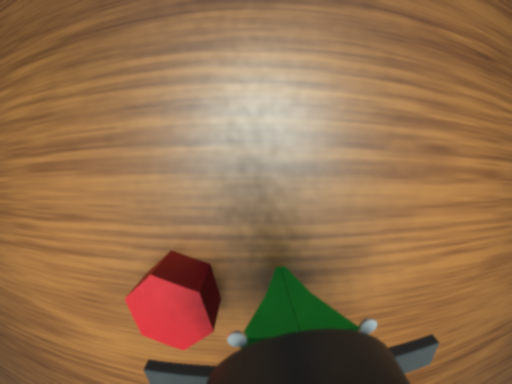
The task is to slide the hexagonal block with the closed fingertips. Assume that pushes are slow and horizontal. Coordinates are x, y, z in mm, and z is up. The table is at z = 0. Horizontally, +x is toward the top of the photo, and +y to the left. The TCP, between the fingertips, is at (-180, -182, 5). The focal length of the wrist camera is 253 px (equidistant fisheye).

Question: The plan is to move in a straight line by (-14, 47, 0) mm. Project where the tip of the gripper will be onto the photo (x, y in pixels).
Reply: (197, 295)

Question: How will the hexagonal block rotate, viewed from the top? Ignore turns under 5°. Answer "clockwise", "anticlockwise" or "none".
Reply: clockwise

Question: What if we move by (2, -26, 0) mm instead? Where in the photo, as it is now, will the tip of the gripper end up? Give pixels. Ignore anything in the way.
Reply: (326, 270)
